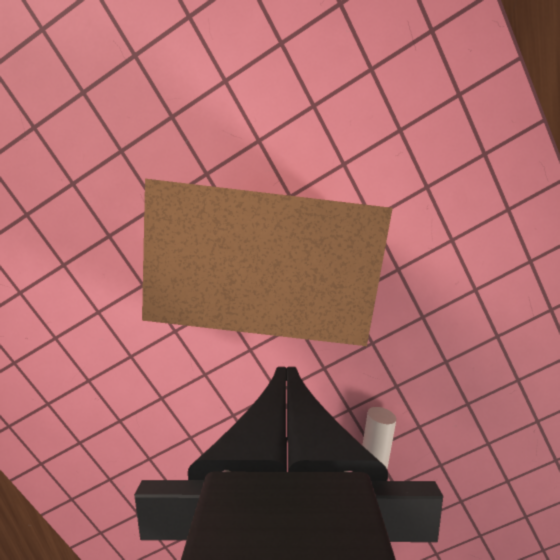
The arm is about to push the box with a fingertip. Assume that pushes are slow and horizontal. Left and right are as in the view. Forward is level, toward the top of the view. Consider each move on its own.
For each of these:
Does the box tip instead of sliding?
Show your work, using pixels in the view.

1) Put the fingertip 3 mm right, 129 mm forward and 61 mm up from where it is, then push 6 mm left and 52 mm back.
Center of mass: (269, 247)
Path: (300, 35) to (277, 243)
The push is 84 mm up, and the edge of the base is 20 mm past the center of mass.
Tipping takes table friction over about 0.2, and most tables have more.
Answer: Yes.

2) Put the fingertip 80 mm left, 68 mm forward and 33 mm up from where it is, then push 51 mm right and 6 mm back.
Center of mass: (269, 247)
Path: (75, 260) to (210, 275)
The push is 57 mm up, and the edge of the base is 34 mm past the center of mass.
Tipping takes table friction over about 0.6, and most tables have less.
Answer: No.
